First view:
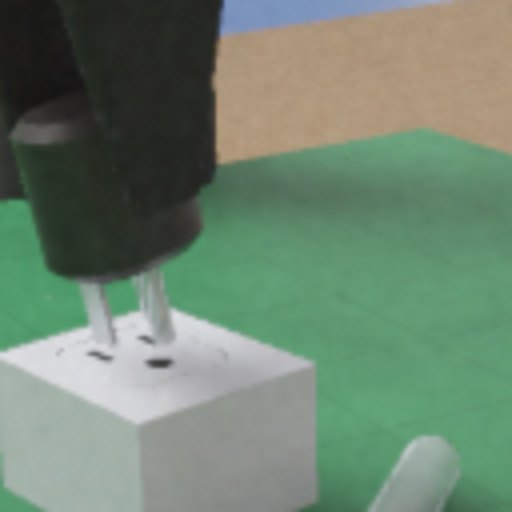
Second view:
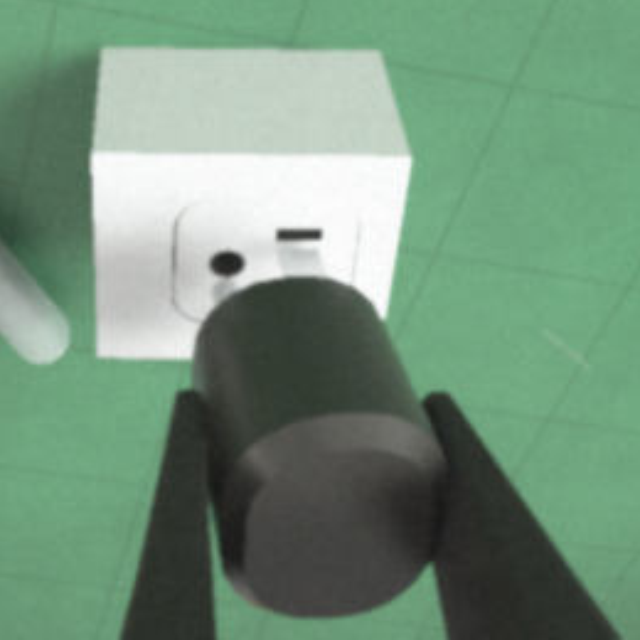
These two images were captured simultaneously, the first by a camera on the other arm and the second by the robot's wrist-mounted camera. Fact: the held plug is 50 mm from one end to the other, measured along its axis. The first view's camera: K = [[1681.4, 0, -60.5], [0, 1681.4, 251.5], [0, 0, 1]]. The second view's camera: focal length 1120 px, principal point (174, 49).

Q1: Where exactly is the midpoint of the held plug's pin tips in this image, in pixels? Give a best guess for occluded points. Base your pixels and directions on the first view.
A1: (147, 336)
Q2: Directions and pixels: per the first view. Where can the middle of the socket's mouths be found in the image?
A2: (141, 354)
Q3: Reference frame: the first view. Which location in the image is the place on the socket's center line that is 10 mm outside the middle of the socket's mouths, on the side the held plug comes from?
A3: (138, 307)
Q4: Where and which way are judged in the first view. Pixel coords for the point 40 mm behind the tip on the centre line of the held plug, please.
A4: (99, 148)
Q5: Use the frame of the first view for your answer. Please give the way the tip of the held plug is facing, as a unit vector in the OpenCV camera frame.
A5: [0.26, 0.92, 0.28]
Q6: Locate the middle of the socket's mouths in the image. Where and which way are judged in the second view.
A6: (264, 264)
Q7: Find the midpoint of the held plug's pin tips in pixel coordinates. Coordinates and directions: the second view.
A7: (263, 287)
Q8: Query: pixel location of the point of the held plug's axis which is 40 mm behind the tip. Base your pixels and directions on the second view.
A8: (320, 476)
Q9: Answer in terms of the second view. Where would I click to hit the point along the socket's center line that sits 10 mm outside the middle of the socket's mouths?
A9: (269, 310)
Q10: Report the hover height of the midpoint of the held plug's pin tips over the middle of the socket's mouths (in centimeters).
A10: 0.4 cm
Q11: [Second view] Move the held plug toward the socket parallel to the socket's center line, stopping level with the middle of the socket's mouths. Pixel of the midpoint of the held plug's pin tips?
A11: (261, 271)
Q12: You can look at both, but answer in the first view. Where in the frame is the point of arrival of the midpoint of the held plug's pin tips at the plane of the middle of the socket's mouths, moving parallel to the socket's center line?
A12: (148, 353)
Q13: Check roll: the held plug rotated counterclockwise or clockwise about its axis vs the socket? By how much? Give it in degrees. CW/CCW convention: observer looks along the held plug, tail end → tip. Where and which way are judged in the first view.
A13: 0°
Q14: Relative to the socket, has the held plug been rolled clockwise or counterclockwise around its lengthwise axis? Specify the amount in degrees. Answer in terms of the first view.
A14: 0°
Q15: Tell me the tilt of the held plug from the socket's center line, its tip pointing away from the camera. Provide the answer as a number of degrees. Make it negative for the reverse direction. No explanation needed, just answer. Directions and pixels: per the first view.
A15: 1
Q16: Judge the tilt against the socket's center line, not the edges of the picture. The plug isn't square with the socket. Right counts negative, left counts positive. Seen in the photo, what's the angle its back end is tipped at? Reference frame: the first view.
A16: 11°
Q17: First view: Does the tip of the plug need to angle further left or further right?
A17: Further left
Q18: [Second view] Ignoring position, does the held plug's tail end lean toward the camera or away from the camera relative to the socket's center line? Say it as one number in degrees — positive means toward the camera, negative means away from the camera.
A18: 8
